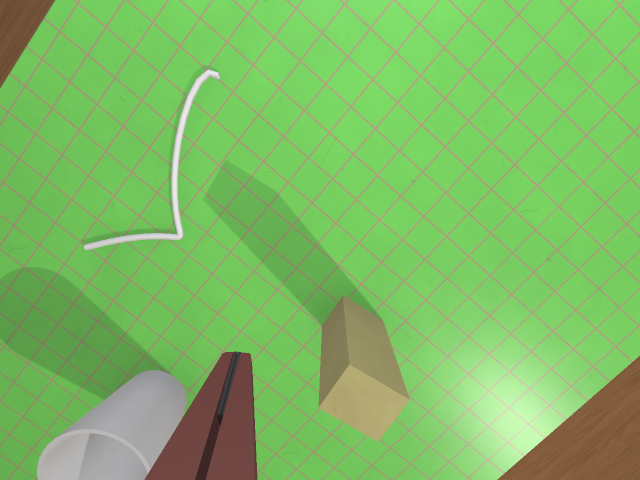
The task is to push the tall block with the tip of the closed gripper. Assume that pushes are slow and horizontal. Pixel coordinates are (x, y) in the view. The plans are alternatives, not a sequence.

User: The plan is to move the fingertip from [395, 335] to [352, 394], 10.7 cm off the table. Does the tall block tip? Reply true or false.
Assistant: true

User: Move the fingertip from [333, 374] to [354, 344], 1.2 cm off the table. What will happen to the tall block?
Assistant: It slides, and turns counterclockwise by about 15° (seen from above).

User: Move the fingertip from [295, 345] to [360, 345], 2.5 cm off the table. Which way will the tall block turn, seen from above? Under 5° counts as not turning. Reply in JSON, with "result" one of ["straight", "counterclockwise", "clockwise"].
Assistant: {"result": "counterclockwise"}
